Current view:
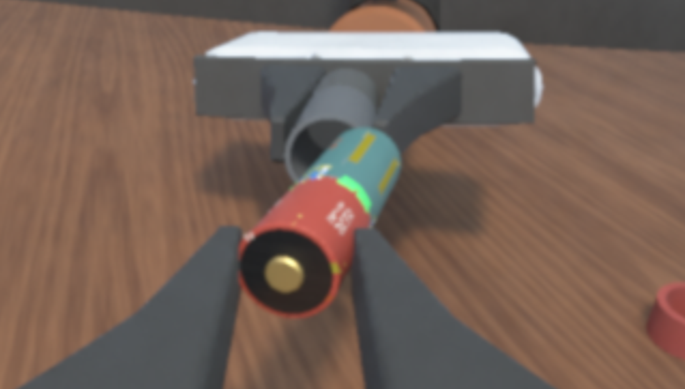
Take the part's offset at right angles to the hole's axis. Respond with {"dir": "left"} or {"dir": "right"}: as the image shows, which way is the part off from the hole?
{"dir": "right"}
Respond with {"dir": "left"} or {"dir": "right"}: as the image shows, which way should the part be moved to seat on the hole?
{"dir": "left"}
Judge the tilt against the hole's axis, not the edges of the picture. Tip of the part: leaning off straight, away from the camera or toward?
Toward
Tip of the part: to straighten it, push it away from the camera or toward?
Away
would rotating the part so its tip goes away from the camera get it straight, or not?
yes
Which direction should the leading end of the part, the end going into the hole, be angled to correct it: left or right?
left
